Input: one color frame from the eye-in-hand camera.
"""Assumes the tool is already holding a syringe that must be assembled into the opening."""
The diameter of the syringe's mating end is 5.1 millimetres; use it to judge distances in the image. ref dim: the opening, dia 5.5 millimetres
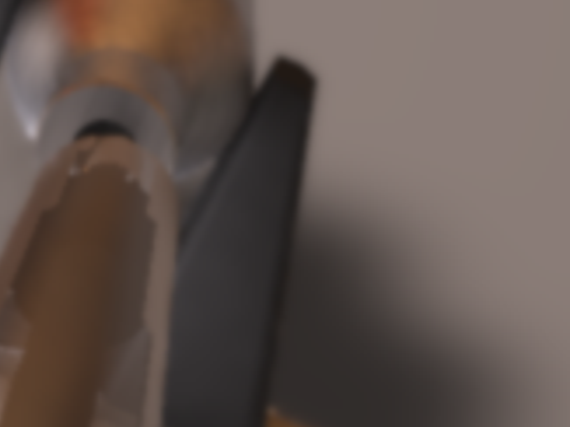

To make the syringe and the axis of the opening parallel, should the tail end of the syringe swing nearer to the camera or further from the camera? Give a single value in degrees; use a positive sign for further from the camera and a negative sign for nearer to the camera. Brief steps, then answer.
If it were straight, the syringe would be seen about 21° from end-on
It's seen about 17° from end-on
Its tail end leans 21 - 17 = 4° nearer to the camera, so its tip points further from the camera
Final answer: 4
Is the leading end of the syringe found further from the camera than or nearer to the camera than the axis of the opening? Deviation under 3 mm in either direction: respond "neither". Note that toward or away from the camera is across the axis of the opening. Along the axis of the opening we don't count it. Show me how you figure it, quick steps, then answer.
Tip at [117, 160], opening at [104, 151]
Gap along the axis ≈ 2.6 mm
Pushed straight in, it lands at [120, 149]
Its miss has a component of 6.4 px nearer to the camera
Scale that way ≈ 11.36 px/mm
Offset = 6.4 / 11.36 = 0.6 mm
Final answer: neither
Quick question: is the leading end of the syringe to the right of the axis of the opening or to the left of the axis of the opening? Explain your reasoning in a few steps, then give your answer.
Tip at [117, 160], opening at [104, 151]
Gap along the axis ≈ 2.6 mm
Pushed straight in, it lands at [120, 149]
Its miss has a component of 15.4 px to the right
Scale that way ≈ 12.06 px/mm
Offset = 15.4 / 12.06 = 1.3 mm
Final answer: Right
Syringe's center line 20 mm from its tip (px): [93, 247]
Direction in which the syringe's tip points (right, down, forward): [0.09, -0.14, 0.99]
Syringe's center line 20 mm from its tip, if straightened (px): [87, 268]
